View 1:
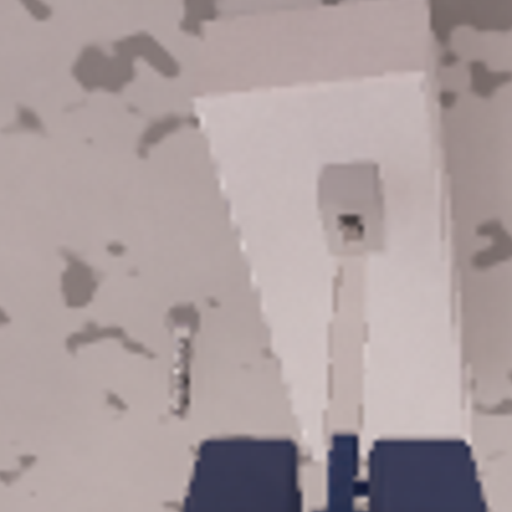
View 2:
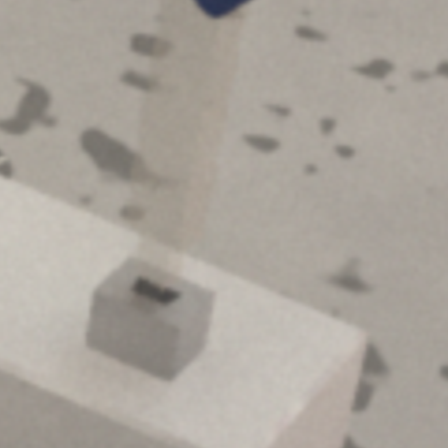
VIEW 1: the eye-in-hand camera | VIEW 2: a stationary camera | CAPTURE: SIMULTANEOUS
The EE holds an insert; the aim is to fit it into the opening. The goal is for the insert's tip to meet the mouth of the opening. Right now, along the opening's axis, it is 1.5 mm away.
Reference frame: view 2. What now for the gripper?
Turn the insert 9.6° counterclockwise, as seen from its rear end. Then guide it straight in.
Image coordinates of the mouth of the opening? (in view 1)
(352, 228)
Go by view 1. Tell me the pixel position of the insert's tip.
(352, 238)
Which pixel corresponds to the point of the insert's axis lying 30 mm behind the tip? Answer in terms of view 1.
(343, 442)
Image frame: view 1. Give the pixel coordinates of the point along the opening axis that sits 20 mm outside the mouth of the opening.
(347, 357)
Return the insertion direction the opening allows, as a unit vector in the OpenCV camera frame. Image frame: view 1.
[0.04, -0.85, 0.53]
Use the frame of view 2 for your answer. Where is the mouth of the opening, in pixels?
(154, 291)
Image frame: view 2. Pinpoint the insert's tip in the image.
(155, 277)
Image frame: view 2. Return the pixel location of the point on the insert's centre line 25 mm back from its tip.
(198, 37)
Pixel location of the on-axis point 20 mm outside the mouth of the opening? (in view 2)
(186, 103)
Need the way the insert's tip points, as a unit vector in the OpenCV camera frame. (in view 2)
[-0.13, 0.71, 0.69]
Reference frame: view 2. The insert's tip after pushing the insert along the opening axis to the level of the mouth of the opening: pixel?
(152, 290)
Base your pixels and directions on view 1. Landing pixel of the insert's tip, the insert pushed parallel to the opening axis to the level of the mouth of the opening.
(352, 229)
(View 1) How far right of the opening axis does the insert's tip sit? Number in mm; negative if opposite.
0.1
